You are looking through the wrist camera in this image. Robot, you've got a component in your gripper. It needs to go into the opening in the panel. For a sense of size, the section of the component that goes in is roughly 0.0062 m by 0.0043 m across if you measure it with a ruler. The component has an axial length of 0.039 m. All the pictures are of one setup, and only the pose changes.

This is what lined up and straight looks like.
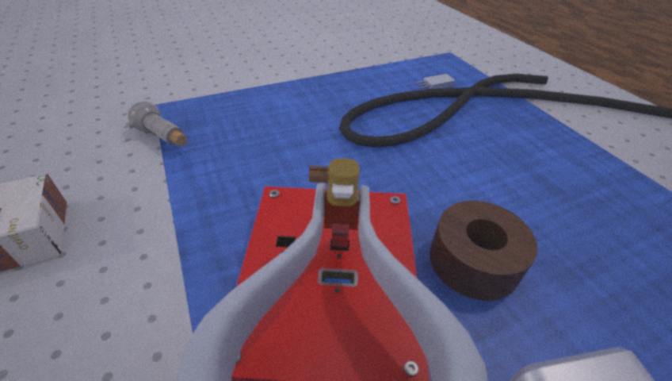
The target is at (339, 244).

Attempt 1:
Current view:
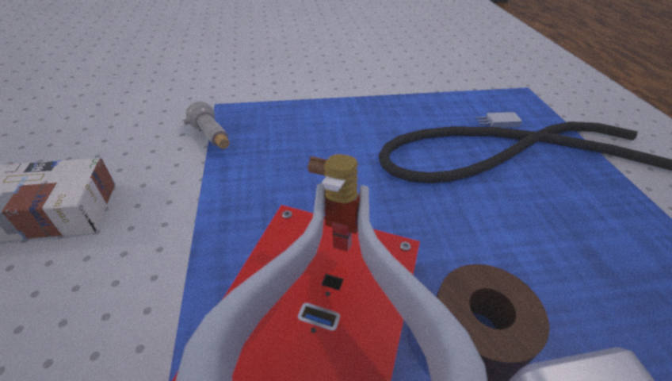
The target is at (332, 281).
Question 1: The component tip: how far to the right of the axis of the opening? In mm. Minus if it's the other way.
3.2

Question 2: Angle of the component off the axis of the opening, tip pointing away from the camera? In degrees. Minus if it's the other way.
-6.2

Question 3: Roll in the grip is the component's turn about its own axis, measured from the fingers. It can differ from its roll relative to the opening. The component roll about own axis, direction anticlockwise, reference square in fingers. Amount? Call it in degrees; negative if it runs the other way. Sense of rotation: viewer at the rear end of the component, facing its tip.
-20.8

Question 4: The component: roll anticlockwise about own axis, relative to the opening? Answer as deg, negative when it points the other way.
-5.2
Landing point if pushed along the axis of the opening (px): (341, 261)

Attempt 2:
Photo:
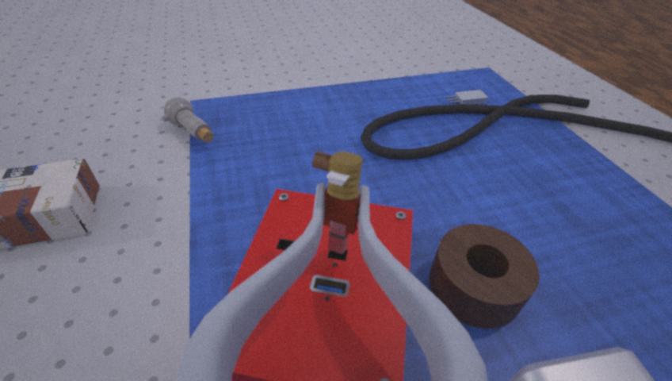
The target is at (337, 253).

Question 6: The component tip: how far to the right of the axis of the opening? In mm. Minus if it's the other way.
-0.2

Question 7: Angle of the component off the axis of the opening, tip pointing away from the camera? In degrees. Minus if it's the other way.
-11.7

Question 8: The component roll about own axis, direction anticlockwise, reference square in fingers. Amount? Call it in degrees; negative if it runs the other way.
-20.7

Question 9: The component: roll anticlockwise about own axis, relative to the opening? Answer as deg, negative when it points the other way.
-12.8
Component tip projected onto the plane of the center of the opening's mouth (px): (336, 261)

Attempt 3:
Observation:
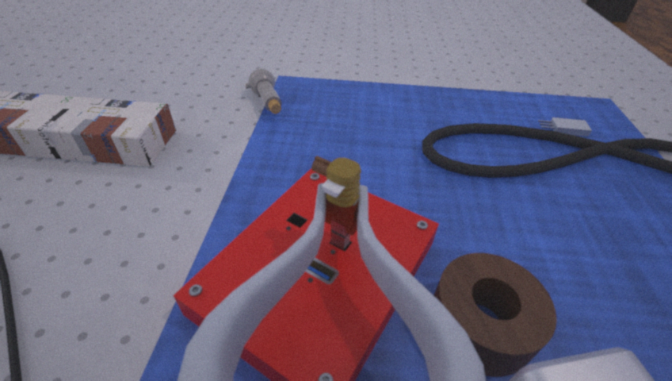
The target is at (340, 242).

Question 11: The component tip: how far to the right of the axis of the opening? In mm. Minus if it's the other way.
-0.2

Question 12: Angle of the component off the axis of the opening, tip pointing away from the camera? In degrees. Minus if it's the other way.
0.0

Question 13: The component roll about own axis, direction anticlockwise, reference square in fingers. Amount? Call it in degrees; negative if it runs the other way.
-29.5

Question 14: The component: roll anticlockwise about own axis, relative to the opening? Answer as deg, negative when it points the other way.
0.0
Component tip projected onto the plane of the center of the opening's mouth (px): (340, 243)

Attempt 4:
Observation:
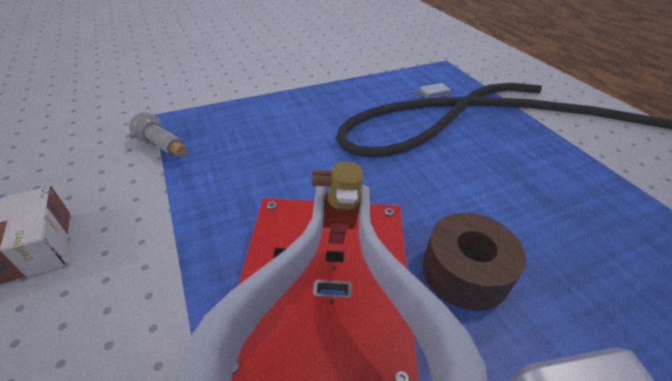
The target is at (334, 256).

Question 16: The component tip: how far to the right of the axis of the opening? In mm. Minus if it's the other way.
0.1

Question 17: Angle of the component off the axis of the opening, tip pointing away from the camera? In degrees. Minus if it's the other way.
5.0

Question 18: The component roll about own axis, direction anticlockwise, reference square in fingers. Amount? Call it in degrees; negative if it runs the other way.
3.6

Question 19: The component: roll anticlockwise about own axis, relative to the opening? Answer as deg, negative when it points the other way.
3.8
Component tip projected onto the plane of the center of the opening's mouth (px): (335, 251)

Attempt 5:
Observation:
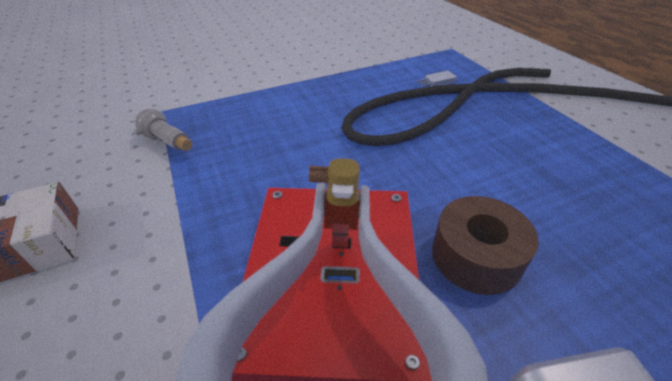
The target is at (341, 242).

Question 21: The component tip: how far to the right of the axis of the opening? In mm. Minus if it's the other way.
-0.8

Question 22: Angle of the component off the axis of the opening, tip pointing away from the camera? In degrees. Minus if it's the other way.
0.0

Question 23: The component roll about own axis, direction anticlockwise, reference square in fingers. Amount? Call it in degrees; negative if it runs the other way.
0.0

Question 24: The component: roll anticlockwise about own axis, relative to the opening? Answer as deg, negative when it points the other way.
0.0
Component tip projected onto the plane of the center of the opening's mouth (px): (339, 247)

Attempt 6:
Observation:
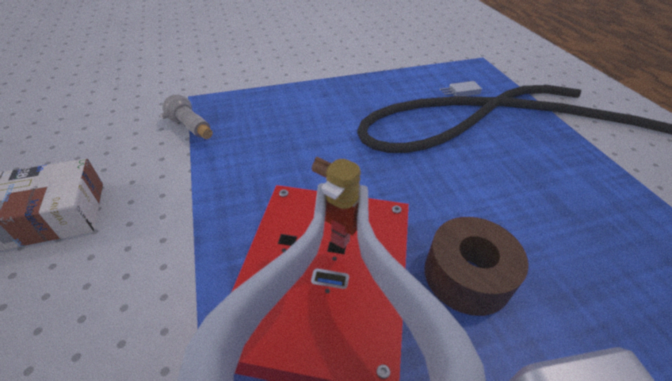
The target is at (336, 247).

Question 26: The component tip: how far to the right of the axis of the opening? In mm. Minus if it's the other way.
1.3

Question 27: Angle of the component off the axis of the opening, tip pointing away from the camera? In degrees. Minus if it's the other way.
0.0

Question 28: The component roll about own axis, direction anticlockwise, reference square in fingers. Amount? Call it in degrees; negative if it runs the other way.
-30.8

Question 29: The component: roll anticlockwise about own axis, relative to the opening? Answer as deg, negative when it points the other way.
-23.7
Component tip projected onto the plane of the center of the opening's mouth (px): (339, 255)
